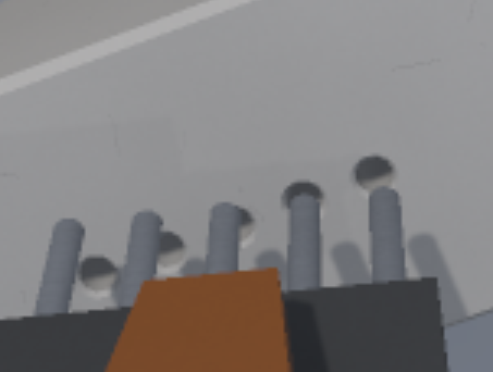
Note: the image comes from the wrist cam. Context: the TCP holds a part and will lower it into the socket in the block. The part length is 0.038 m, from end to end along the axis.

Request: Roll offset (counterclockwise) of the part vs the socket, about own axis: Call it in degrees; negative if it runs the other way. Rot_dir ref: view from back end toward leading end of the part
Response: -15
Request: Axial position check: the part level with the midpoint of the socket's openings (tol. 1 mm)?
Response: no
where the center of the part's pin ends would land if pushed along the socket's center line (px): (232, 177)
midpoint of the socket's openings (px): (234, 227)
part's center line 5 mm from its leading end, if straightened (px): (220, 243)
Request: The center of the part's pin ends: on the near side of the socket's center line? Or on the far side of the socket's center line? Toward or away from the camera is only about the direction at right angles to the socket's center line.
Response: near side
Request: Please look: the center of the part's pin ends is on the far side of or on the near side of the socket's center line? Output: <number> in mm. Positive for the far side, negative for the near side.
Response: -5.6
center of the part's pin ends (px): (225, 215)
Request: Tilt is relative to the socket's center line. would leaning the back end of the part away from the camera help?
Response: no
